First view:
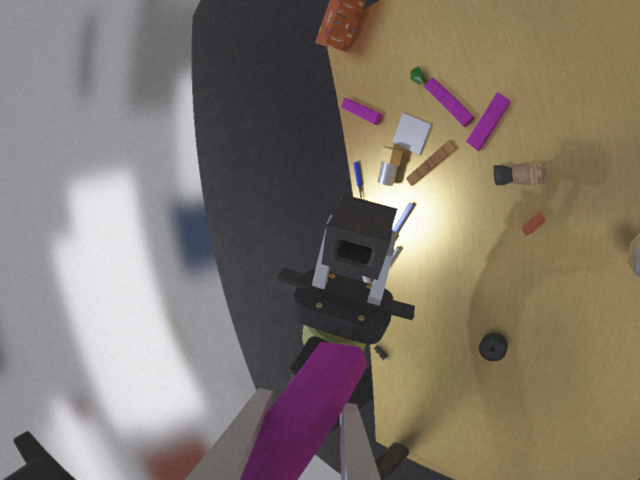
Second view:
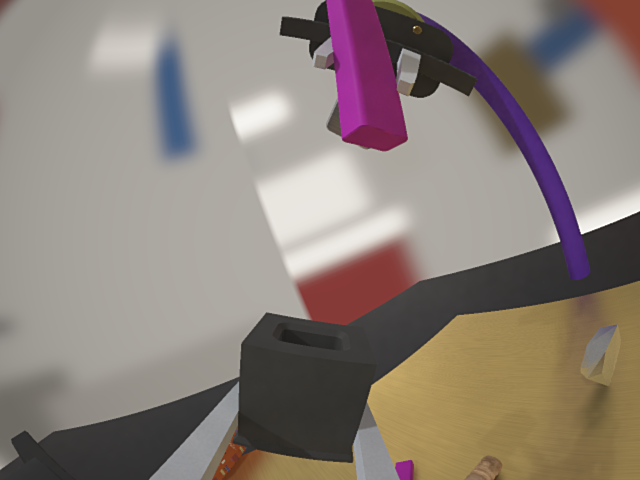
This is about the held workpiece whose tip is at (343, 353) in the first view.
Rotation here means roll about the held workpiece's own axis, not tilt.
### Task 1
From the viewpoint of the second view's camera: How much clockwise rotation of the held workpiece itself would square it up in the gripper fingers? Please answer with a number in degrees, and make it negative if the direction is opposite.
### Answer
-28

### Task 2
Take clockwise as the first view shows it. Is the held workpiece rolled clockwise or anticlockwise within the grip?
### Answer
anticlockwise

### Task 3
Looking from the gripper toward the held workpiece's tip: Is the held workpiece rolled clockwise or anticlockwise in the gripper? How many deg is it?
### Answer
28° anticlockwise
